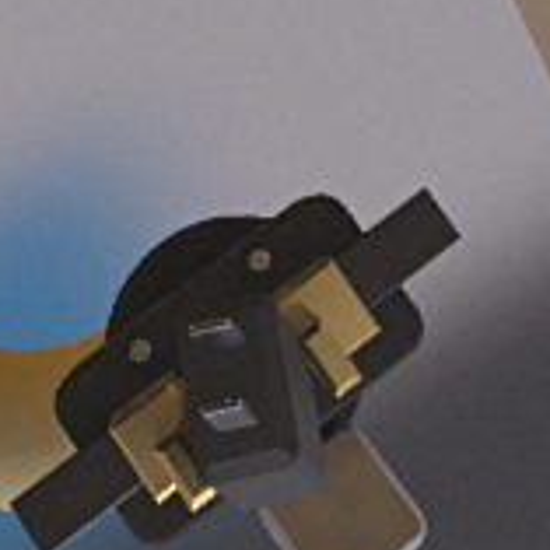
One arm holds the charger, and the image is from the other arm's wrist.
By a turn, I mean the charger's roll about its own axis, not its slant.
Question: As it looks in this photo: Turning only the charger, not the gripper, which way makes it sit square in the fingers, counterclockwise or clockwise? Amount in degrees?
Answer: counterclockwise, 25°
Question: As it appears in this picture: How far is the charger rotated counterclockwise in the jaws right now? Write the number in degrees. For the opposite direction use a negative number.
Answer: -25
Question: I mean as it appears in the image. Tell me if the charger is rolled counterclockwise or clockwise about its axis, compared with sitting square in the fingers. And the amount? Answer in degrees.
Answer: clockwise, 25°
